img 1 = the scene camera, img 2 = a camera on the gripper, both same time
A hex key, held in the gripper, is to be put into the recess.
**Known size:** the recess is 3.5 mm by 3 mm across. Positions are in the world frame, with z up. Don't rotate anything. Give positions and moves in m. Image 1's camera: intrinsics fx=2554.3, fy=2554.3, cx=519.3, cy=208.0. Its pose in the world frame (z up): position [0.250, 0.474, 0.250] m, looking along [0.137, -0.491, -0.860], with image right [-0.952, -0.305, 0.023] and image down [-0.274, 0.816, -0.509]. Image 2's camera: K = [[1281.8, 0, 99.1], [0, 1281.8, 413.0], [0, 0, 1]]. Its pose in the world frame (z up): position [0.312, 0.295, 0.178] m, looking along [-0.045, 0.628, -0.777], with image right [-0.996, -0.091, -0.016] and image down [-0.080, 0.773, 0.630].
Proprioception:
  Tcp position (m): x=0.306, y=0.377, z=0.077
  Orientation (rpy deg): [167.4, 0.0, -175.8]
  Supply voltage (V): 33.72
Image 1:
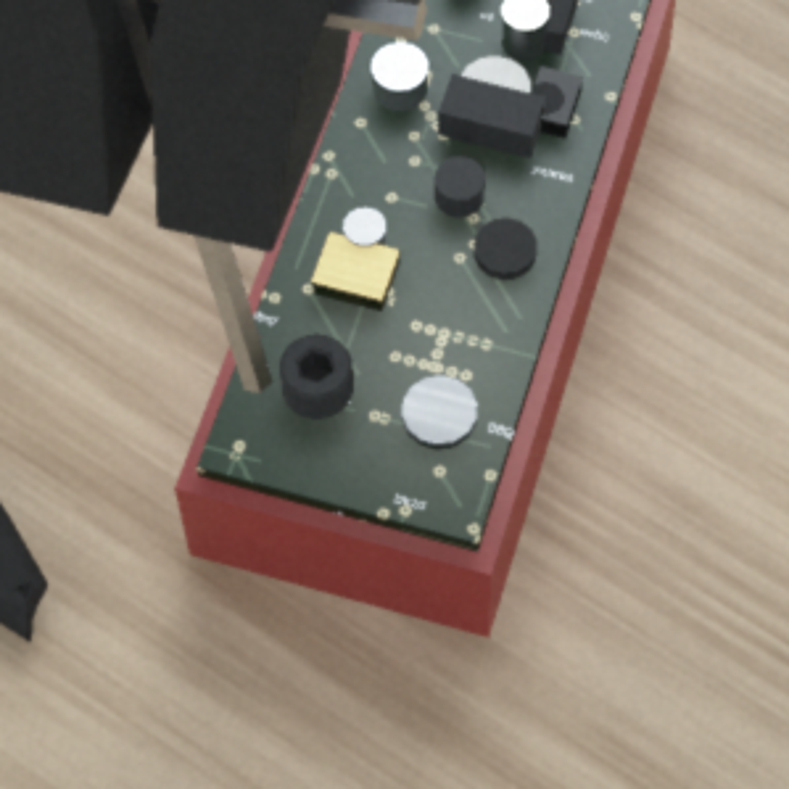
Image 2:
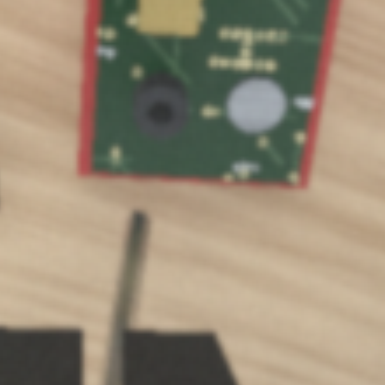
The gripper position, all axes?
x=0.306, y=0.377, z=0.077

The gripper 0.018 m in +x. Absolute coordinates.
x=0.324, y=0.377, z=0.077
